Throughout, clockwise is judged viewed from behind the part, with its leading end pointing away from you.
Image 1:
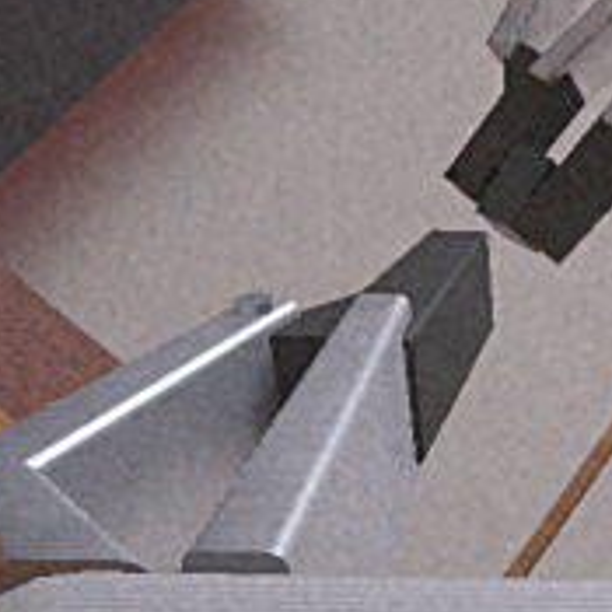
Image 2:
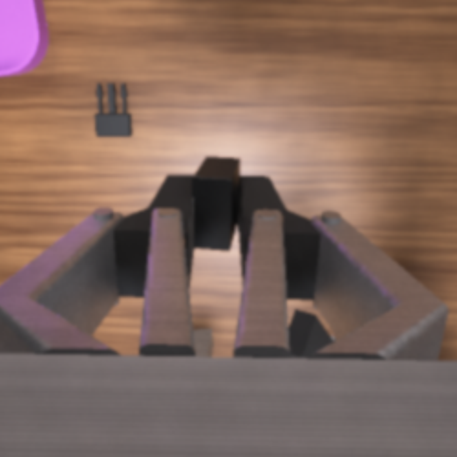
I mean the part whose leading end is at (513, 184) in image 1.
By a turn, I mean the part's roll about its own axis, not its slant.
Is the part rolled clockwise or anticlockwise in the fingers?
clockwise

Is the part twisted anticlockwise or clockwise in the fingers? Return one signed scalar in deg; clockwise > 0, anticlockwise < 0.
9

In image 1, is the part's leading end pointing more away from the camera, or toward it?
toward

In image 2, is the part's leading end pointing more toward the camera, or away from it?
away
